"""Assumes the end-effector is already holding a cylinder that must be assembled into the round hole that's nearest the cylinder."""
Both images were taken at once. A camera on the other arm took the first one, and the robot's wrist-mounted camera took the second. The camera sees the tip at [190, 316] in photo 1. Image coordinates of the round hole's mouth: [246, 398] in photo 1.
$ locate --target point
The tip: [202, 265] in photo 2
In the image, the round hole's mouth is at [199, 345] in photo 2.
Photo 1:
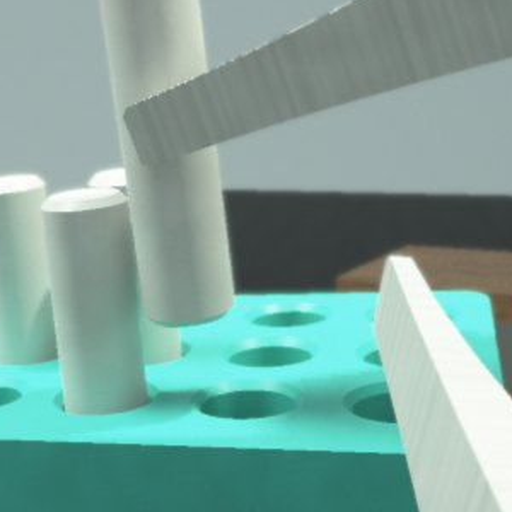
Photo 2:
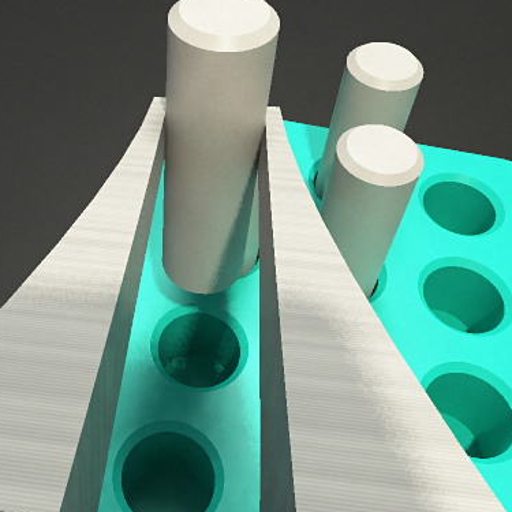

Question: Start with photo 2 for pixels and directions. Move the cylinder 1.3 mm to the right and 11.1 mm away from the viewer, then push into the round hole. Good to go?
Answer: No. That move goes the wrong way. Swing the cylinder's upper end 3° toward the viewer, pivoting on its tip. Shift the cylinder 1.3 mm to the right and 11.1 mm toward the viewer. Then push it straight in.
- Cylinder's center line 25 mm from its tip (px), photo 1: [176, 208]
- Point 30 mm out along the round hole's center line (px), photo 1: [237, 272]
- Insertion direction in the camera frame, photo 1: [0.11, 0.96, 0.25]
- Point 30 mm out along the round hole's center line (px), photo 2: [205, 281]
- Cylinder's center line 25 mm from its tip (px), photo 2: [207, 198]
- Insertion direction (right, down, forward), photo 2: [0.00, 0.69, 0.72]
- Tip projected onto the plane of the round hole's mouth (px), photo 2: [198, 308]
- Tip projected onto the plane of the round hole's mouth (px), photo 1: [198, 401]
